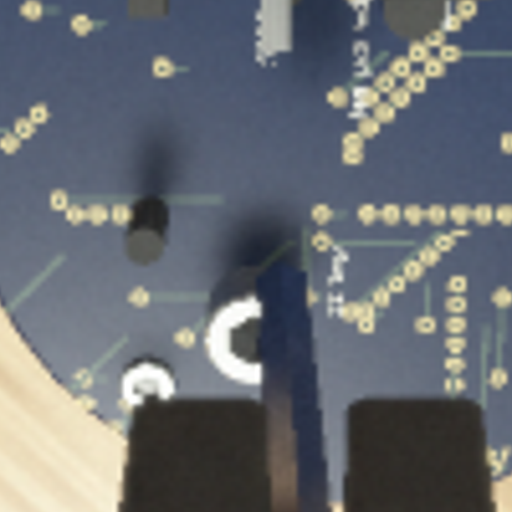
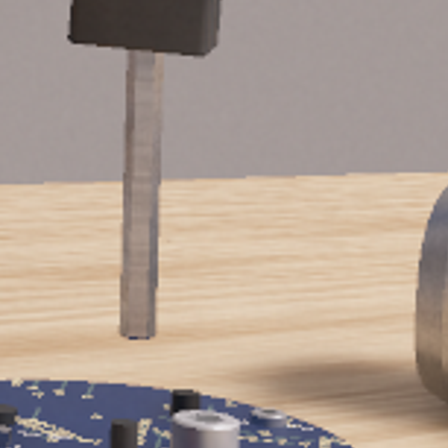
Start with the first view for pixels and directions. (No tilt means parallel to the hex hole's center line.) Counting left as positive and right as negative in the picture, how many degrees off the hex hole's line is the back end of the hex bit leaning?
-2°
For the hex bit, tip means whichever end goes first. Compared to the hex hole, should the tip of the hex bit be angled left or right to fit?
Right.
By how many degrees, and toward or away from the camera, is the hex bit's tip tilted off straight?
2 degrees, away from the camera.
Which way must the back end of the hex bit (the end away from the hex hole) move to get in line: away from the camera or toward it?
Away from the camera
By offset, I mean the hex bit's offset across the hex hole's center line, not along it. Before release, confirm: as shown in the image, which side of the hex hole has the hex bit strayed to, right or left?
Right
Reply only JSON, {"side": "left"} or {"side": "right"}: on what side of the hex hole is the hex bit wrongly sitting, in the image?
{"side": "right"}
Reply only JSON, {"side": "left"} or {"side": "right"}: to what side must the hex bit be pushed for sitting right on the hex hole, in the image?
{"side": "left"}
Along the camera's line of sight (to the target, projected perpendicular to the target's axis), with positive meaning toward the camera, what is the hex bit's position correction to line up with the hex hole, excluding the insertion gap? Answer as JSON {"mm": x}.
{"mm": -11}
